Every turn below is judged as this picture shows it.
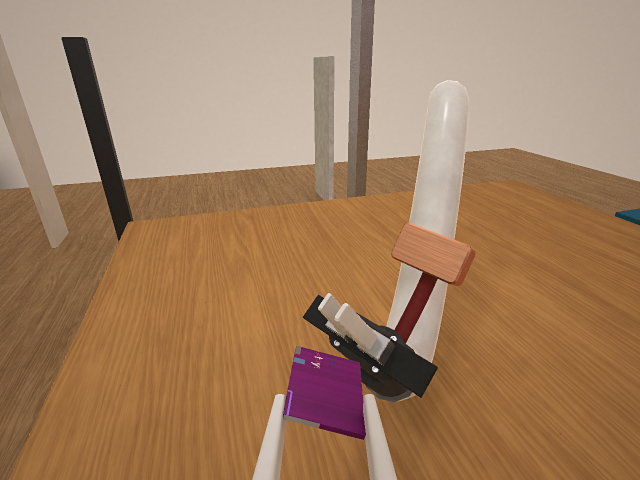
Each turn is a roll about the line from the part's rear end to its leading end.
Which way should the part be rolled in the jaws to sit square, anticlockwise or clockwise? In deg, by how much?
anticlockwise, 16°
